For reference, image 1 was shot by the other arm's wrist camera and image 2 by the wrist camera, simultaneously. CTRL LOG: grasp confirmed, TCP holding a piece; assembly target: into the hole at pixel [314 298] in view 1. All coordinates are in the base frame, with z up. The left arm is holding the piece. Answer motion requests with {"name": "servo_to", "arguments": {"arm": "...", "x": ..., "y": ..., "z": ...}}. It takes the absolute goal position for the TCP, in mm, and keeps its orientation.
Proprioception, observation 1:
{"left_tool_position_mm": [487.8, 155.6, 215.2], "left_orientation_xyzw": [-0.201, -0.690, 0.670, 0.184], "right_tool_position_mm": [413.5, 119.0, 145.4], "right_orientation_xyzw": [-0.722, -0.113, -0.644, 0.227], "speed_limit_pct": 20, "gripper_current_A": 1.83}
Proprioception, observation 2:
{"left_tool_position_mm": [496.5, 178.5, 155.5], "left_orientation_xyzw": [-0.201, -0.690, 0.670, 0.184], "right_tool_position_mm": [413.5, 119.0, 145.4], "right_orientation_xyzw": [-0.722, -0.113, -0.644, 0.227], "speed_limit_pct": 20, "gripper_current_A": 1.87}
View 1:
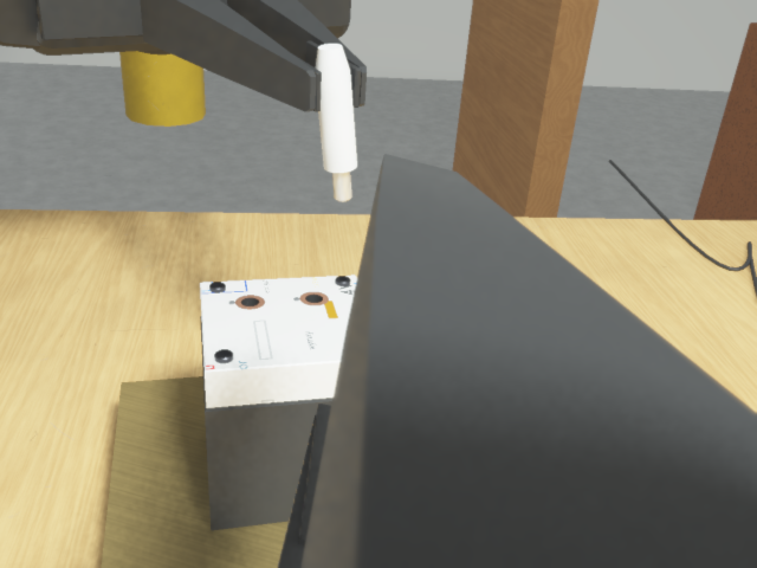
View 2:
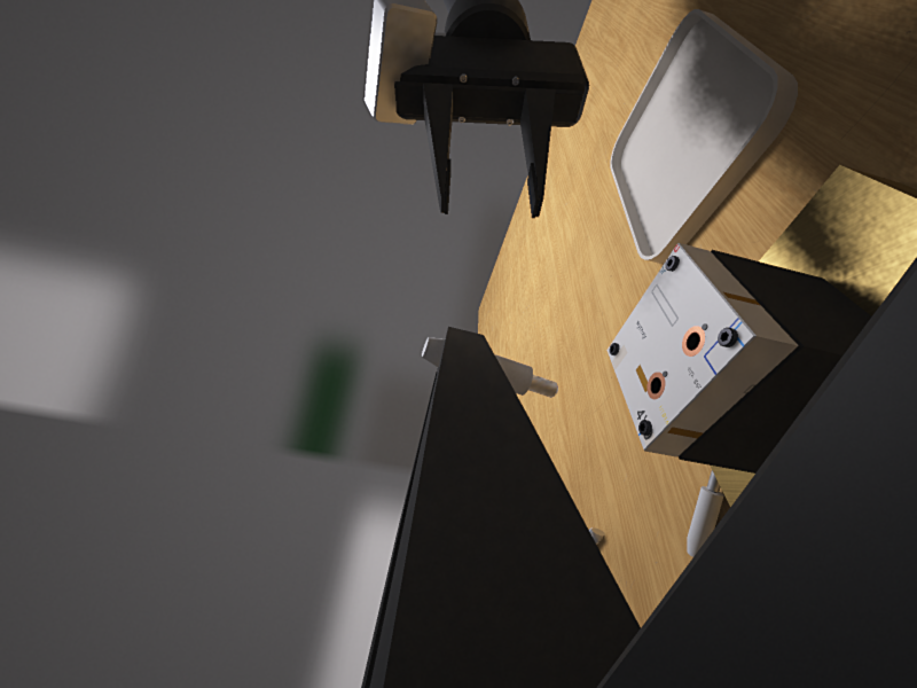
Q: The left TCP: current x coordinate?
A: 496.5

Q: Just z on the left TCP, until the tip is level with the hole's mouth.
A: {"name": "servo_to", "arguments": {"arm": "left", "x": 496.5, "y": 178.5, "z": 122.4}}

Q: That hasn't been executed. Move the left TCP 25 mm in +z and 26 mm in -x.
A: {"name": "servo_to", "arguments": {"arm": "left", "x": 470.5, "y": 178.5, "z": 180.5}}
